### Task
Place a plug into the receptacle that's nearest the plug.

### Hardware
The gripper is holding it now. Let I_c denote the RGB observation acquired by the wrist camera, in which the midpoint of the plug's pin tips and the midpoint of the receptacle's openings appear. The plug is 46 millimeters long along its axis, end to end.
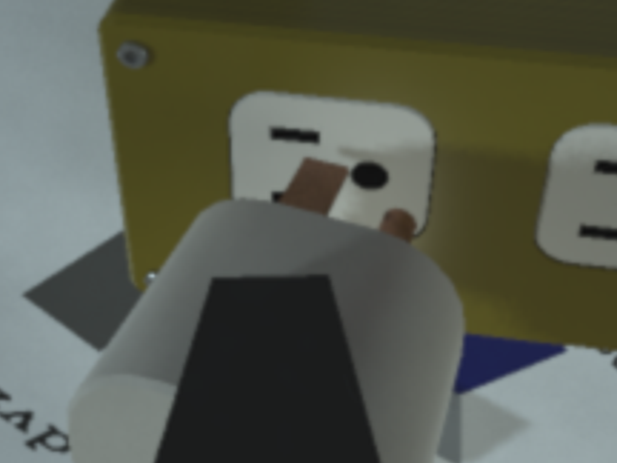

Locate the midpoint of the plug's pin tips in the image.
(360, 209)

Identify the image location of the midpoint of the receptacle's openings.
(329, 171)

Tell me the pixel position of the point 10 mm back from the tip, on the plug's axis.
(338, 257)

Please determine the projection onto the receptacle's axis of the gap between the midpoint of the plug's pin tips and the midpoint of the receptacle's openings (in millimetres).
6

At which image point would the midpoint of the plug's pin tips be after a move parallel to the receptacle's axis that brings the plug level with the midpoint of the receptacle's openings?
(364, 176)

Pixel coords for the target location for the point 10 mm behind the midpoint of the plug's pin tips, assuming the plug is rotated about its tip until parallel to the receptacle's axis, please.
(353, 265)

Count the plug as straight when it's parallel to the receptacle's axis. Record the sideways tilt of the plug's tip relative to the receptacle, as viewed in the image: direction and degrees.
Right, 12.5°

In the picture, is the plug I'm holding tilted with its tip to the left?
No

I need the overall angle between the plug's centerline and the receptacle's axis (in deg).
13.3
